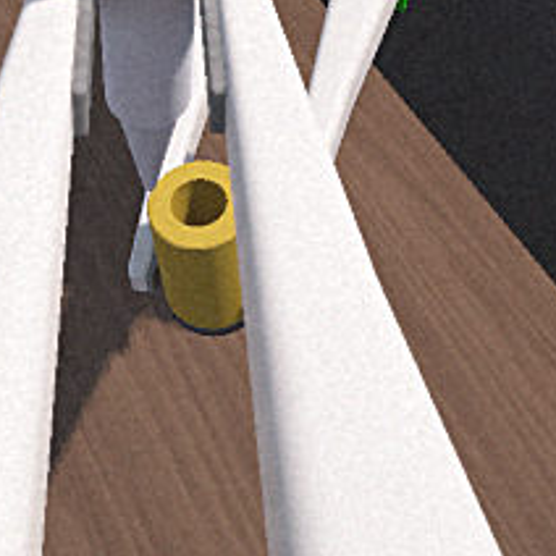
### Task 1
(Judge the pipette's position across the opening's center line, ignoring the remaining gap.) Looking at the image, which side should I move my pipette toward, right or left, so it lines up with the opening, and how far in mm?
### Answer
Right, 8 mm
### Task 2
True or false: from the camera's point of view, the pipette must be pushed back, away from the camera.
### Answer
True
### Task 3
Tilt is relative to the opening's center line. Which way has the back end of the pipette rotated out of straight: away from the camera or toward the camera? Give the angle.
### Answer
Toward the camera, 11°
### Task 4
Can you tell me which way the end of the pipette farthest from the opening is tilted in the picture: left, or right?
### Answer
Right
